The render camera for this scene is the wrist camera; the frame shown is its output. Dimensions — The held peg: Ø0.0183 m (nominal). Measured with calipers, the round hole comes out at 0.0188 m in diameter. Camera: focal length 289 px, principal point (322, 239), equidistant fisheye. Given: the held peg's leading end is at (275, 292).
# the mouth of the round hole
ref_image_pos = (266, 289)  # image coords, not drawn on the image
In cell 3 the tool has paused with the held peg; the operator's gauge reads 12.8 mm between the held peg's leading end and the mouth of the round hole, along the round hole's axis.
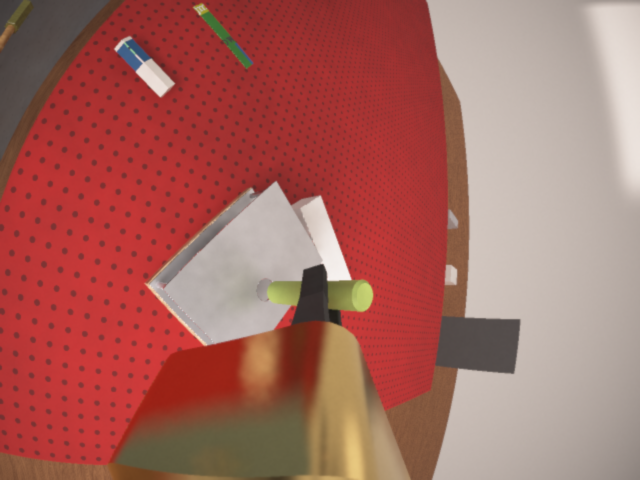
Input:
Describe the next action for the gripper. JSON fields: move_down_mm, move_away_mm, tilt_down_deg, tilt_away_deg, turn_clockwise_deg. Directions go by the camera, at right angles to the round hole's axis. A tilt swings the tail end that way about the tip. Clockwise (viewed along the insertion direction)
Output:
{"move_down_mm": -0.8, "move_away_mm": 0.5, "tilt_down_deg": 2, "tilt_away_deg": 7, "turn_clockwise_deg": 0}
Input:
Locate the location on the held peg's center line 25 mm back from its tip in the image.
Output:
(294, 293)
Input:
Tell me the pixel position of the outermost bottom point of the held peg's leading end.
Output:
(274, 300)
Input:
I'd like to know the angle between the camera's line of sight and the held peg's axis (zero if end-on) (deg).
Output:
33.0
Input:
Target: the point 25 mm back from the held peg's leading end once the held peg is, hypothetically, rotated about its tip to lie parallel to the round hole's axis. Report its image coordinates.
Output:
(297, 294)
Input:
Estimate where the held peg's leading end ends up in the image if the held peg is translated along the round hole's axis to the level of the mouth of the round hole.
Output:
(265, 290)
